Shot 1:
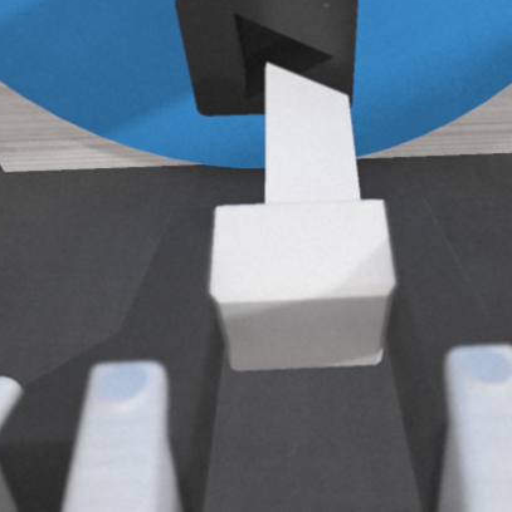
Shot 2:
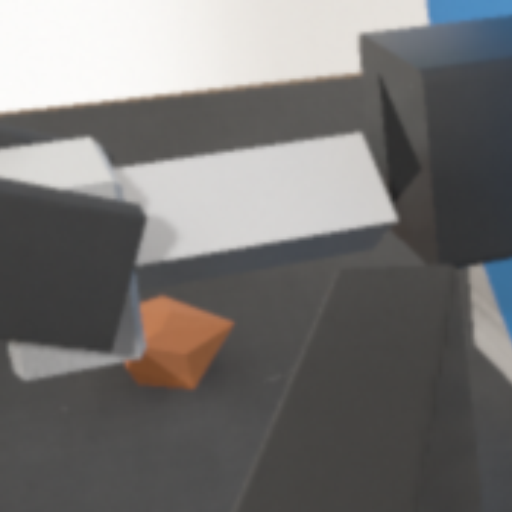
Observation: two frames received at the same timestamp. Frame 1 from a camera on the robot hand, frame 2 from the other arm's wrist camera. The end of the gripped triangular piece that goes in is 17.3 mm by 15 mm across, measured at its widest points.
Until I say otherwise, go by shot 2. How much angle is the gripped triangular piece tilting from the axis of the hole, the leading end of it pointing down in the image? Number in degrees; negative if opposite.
0

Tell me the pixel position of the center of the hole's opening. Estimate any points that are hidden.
(396, 148)

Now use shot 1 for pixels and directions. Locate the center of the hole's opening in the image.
(271, 58)

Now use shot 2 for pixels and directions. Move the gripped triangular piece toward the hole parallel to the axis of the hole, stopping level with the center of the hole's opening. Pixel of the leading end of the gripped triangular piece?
(409, 195)

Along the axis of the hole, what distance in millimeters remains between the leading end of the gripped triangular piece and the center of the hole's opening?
4.6 mm

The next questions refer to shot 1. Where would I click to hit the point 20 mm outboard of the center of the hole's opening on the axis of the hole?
(271, 134)

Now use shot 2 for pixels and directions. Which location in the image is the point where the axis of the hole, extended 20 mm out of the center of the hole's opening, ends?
(253, 170)

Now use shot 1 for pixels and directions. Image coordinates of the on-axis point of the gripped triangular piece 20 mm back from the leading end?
(298, 177)

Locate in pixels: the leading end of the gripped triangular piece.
(295, 97)

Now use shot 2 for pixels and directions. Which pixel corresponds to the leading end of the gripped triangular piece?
(376, 201)

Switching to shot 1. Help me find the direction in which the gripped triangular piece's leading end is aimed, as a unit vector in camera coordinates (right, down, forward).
[-0.05, -0.77, 0.63]

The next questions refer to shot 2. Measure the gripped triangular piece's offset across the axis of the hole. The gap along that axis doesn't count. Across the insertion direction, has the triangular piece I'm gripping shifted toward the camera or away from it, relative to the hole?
It has shifted toward the camera.

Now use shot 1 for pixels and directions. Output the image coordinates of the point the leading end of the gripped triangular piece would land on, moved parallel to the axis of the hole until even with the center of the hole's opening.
(295, 81)

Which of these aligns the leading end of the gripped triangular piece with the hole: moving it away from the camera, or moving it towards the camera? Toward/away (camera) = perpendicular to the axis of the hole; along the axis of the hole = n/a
towards
